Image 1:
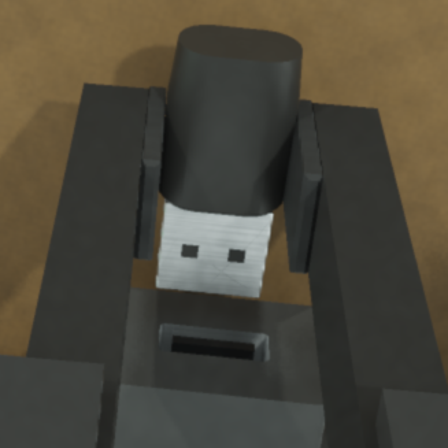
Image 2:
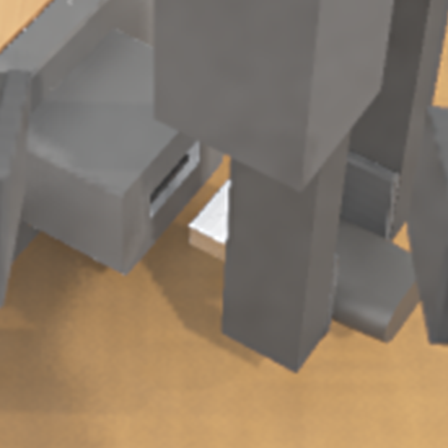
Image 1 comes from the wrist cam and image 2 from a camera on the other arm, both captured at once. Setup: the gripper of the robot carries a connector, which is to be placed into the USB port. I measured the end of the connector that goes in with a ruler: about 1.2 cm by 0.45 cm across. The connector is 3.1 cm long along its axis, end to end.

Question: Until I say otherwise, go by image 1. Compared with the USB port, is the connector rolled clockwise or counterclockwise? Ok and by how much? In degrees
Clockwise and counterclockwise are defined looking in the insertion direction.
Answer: counterclockwise, 1.1°

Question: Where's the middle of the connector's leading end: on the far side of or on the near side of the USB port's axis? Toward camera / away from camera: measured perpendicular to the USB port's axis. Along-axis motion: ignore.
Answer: far side

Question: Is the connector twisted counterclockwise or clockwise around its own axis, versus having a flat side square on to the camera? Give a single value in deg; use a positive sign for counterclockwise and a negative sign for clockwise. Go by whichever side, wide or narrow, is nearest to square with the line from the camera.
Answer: 4.1

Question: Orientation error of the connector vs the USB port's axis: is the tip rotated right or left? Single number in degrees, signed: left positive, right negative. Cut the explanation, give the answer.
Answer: 0.7

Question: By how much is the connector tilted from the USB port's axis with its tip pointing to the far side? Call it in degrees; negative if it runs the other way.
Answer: 1.5

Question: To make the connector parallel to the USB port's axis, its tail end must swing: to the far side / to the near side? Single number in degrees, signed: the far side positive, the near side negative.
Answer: 1.5
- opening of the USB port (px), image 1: [213, 342]
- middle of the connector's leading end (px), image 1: [207, 282]
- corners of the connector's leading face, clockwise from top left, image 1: [157, 265], [258, 276], [259, 299], [155, 288]
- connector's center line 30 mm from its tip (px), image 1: [239, 51]
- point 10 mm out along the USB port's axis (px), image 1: [223, 270]
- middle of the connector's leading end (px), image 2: [213, 206]
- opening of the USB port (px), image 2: [175, 178]
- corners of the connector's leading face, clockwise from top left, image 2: [236, 168], [236, 188], [189, 244], [189, 224]
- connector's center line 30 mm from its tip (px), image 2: [402, 300]
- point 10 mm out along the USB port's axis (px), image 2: [236, 209]
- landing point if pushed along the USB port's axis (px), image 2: [180, 189]
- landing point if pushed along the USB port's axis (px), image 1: [203, 320]

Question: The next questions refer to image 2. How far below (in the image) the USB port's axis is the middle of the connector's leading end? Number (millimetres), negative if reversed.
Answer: 1.1

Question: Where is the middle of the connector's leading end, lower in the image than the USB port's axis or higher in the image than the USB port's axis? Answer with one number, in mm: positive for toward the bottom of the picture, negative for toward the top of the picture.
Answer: 1.1
